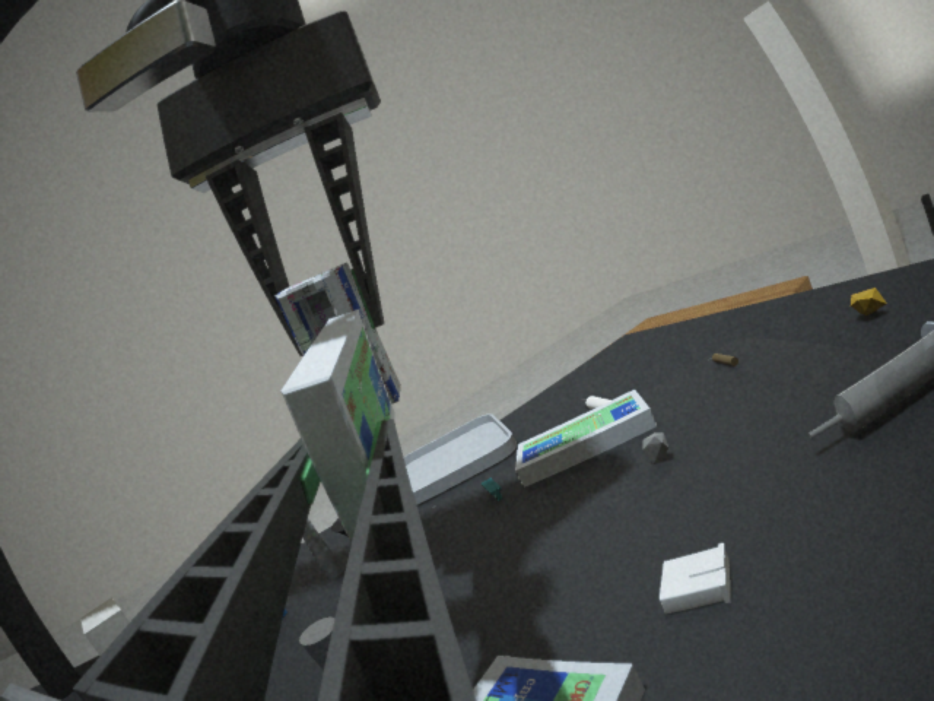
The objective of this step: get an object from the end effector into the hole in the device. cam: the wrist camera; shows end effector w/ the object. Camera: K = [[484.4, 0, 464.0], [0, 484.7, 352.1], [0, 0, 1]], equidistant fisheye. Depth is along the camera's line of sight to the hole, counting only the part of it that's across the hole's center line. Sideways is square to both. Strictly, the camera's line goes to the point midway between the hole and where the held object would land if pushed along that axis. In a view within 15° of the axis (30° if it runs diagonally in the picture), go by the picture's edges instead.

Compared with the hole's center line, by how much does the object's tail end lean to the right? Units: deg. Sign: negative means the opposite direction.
2
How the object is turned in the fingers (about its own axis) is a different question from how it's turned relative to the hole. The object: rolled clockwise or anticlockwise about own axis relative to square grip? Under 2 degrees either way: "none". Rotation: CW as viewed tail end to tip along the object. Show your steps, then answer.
Across its tip, its midline runs from (350, 371) to (375, 363)
Square in the fingers, that would run from (349, 369) to (375, 365)
So it's rolled about 10° anticlockwise
=> Anticlockwise
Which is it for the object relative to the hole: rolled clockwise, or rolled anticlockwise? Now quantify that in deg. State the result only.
5 degrees clockwise
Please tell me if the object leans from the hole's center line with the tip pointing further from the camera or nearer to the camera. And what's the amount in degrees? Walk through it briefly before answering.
Tip at (362, 367)
50 mm back along its center line: (354, 406)
If it were straight, that would be at (346, 412)
The difference has a component of 8.9 px nearer to the camera
At about 2.49 px/mm, that's 8.9 / 2.49 = 3.6 mm
Its tail end leans asin(3.6 / 50) = 4° that way, so its tip points further from the camera
=> 4 degrees further
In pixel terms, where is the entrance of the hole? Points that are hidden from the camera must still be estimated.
(332, 350)
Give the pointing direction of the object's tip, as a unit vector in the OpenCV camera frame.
[-0.14, -0.25, 0.96]
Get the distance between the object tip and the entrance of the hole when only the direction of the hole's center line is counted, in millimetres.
4.1
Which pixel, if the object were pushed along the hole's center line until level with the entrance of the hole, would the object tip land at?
(363, 364)
